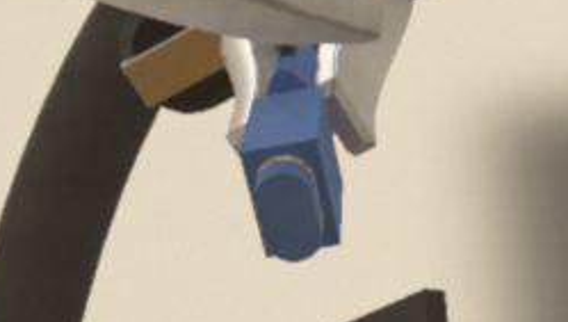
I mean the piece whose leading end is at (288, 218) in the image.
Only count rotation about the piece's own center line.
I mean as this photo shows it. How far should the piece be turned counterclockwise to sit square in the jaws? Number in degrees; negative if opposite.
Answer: +19
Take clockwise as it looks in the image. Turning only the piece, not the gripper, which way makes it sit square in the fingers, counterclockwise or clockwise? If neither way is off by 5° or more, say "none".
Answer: Counterclockwise
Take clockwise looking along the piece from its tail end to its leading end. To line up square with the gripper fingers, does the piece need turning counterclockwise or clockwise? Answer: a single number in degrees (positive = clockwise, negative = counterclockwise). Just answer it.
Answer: +19
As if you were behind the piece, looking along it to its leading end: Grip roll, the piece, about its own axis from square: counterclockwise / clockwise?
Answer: Counterclockwise
